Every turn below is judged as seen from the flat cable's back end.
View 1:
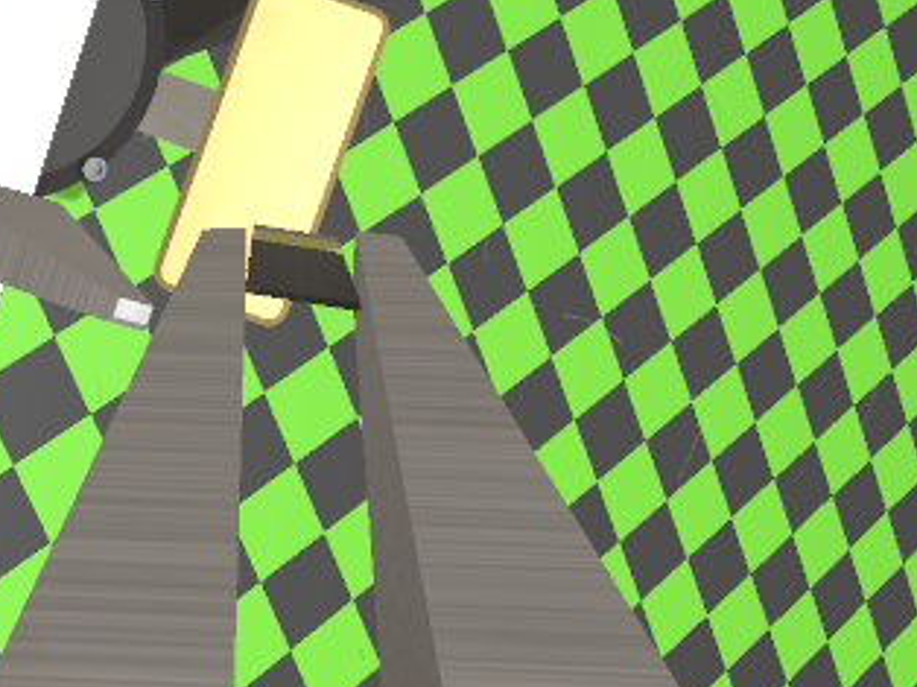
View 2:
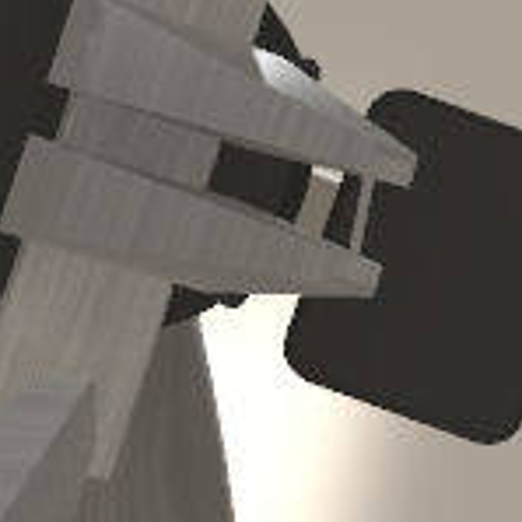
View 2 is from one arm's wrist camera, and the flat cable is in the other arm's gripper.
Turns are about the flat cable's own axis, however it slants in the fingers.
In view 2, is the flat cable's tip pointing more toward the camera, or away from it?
Toward
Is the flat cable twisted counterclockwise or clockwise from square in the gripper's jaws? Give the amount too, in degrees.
Clockwise, 7 degrees
